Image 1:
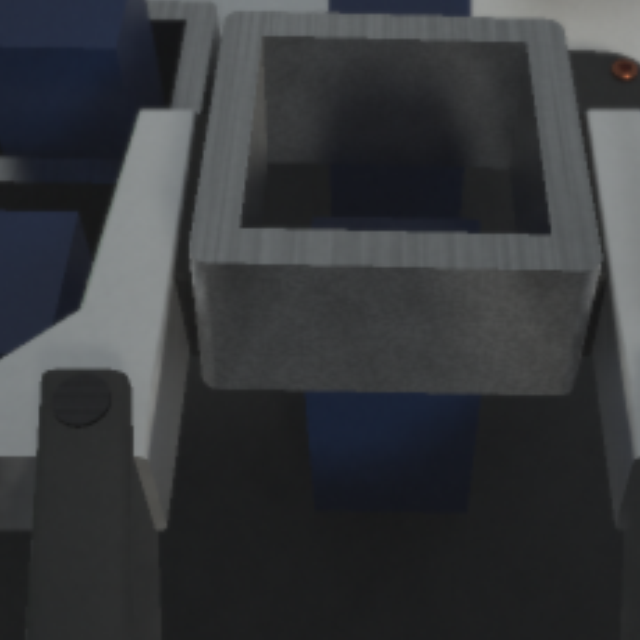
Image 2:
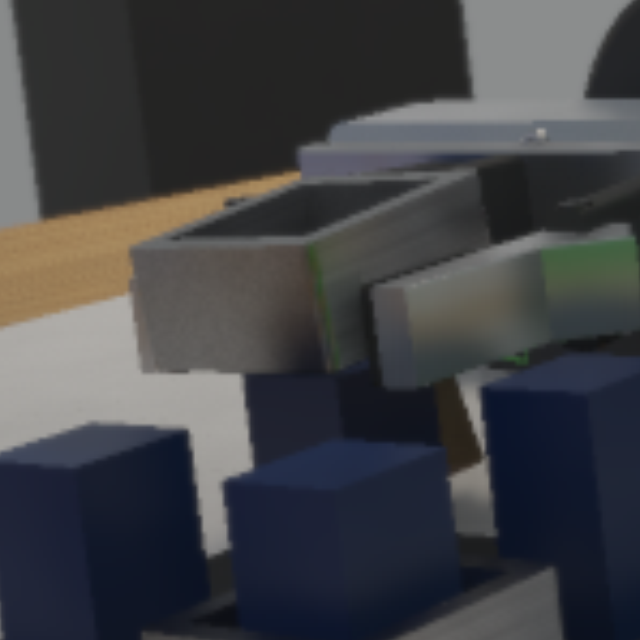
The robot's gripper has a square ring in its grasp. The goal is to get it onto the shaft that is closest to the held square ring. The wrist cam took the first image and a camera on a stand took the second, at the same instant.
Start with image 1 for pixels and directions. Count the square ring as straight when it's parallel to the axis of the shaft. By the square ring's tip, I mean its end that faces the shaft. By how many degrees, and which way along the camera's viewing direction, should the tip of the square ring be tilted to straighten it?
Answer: 6° away from the camera
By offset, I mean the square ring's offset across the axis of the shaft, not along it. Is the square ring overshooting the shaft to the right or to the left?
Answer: left
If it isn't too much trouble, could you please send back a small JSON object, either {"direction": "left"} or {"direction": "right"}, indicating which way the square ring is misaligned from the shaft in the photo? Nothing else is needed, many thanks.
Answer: {"direction": "left"}
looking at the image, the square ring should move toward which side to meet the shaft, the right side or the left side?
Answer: the right side
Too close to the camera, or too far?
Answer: Too far.
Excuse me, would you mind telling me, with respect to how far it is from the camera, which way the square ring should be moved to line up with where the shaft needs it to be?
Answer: Nearer the camera
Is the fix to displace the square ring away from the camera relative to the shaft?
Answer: No
